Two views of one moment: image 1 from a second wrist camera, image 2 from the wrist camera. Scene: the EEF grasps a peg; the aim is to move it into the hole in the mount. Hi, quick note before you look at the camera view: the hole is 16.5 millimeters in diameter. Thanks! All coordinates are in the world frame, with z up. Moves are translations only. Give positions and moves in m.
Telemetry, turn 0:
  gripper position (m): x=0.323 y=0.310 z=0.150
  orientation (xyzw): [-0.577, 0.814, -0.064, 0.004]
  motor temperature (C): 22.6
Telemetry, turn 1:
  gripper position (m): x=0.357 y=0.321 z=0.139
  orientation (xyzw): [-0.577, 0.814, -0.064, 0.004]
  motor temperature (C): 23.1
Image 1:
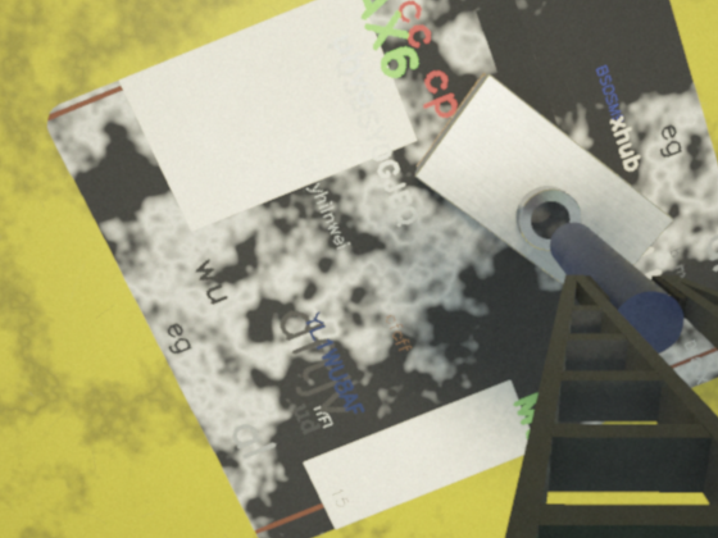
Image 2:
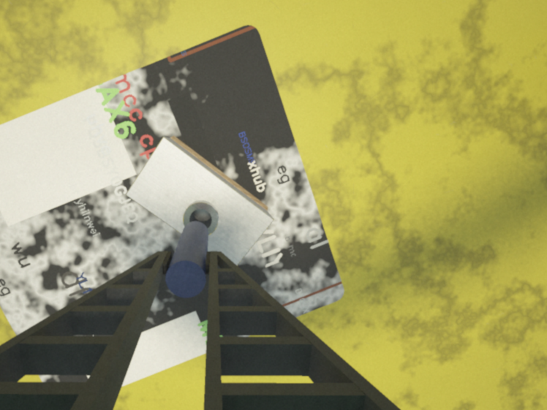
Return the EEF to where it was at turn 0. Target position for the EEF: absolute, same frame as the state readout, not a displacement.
x=0.323 y=0.310 z=0.150
